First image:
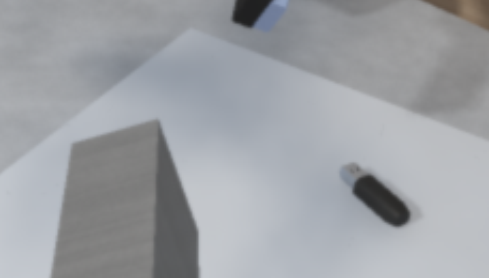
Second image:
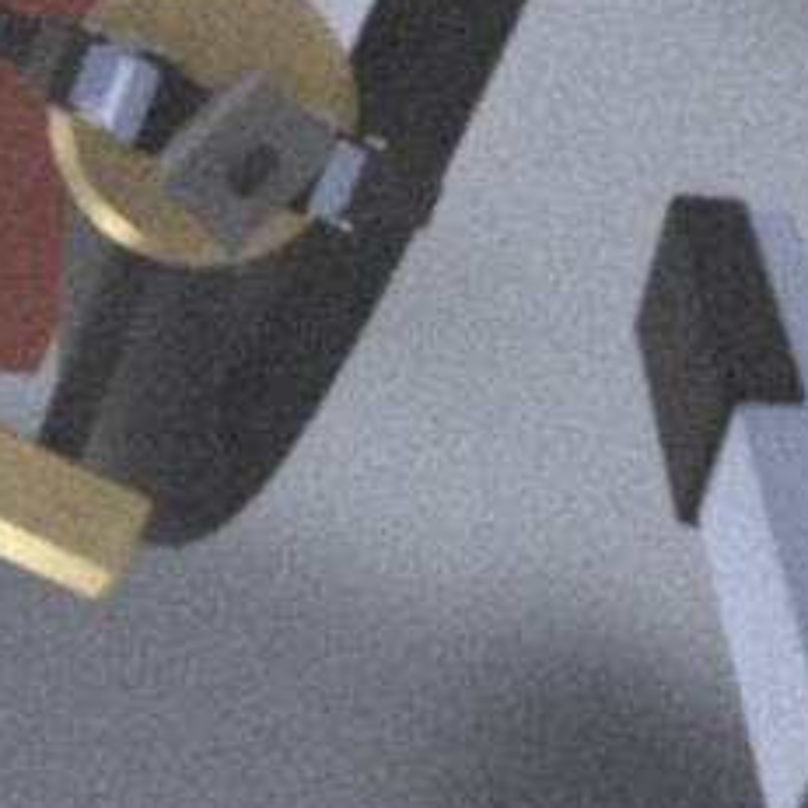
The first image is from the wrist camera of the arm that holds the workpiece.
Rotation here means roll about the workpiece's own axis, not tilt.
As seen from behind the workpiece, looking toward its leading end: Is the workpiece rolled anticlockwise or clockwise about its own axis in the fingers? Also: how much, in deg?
22° anticlockwise
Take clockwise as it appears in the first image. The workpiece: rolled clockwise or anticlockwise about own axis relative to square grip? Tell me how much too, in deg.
22° anticlockwise
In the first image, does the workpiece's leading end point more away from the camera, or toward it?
Away
